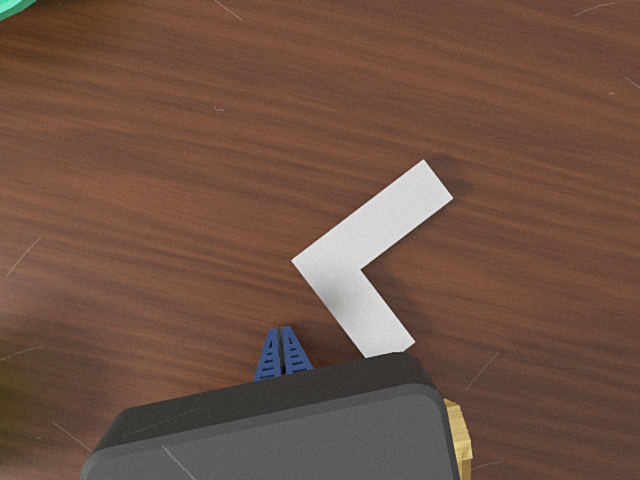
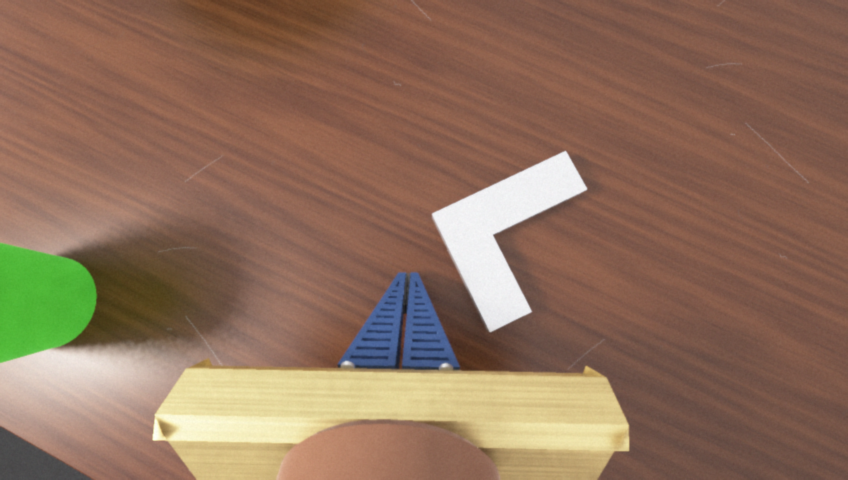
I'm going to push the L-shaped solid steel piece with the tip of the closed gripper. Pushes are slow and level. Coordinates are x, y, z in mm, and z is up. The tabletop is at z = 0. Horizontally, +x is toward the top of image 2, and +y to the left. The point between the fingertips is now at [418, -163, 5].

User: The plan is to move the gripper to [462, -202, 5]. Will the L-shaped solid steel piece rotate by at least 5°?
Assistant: Yes.

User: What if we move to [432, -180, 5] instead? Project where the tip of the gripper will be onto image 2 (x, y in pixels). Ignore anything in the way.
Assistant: [440, 252]

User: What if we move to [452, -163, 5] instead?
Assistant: [408, 215]

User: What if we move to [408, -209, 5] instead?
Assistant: [494, 297]
